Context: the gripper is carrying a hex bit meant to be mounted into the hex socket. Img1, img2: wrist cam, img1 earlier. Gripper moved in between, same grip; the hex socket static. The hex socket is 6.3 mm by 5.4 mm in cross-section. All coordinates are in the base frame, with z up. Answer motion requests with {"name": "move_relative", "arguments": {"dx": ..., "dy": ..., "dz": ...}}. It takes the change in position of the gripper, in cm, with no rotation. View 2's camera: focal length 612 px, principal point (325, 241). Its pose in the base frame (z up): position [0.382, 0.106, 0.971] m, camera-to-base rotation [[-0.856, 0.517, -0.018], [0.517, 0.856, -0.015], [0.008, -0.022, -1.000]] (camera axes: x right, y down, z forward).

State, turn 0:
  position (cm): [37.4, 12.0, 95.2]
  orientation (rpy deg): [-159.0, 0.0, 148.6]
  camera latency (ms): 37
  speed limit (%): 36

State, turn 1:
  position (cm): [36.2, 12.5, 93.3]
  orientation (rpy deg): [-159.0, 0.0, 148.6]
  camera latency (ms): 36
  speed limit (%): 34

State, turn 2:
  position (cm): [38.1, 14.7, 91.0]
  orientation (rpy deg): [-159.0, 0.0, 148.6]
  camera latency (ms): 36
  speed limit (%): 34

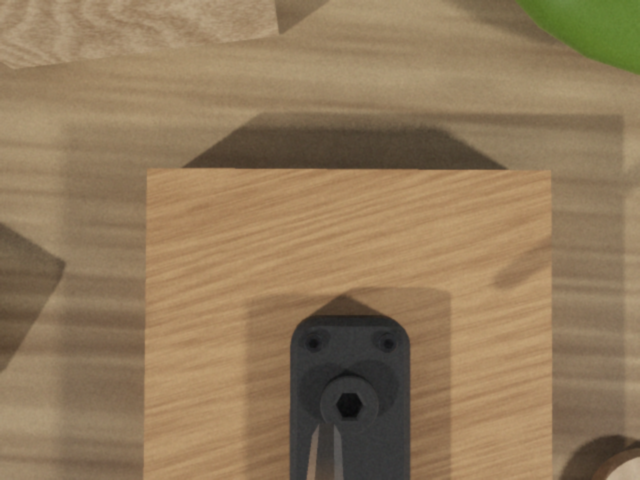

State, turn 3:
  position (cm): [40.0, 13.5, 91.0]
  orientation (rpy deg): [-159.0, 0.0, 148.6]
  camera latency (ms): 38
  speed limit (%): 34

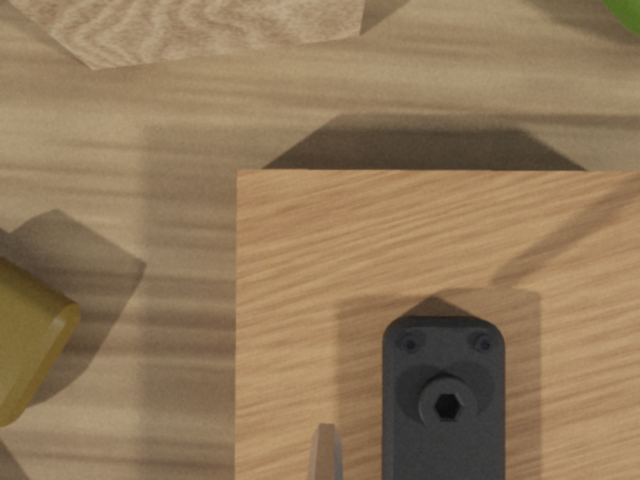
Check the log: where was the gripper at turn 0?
[37.4, 12.0, 95.2]

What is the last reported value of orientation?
[-159.0, 0.0, 148.6]

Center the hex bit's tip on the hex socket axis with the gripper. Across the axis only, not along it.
{"name": "move_relative", "arguments": {"dx": -2.4, "dy": 1.3, "dz": 0.0}}

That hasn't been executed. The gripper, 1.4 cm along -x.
{"name": "move_relative", "arguments": {"dx": -1.4, "dy": 0.0, "dz": 0.0}}
